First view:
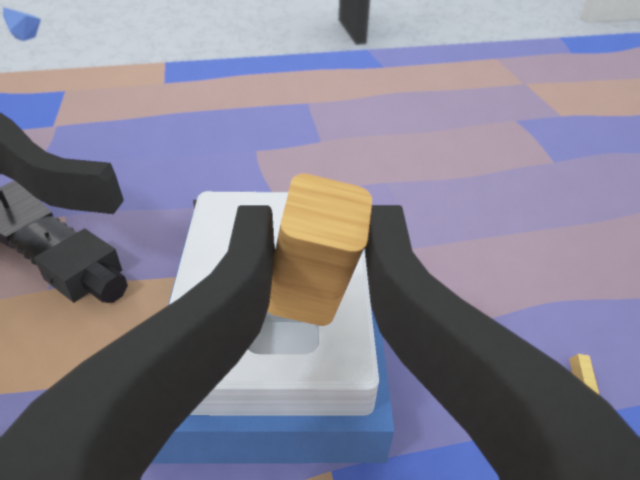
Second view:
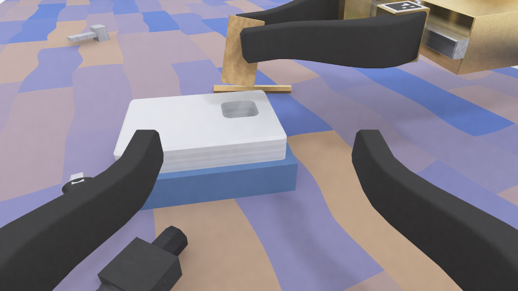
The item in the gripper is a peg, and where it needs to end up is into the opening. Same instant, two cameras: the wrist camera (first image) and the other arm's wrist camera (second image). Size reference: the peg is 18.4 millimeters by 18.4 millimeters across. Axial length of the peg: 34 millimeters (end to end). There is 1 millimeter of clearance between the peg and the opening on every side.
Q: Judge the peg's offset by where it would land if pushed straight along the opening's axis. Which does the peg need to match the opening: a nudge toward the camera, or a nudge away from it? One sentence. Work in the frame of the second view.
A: It needs a nudge toward the camera.

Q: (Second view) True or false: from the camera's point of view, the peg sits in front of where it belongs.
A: False

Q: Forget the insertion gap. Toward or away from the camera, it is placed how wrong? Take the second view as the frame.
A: Too far away from the camera

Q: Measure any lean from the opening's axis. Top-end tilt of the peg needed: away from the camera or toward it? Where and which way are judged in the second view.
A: The top end needs tilting 11° toward the camera.

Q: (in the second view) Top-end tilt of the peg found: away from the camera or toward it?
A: The top end is tilted 11° away from the camera.

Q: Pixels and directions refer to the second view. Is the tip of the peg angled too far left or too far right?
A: Too far left

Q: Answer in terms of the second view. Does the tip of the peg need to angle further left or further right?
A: Further right

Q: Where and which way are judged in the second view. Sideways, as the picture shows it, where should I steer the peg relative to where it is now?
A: Further right
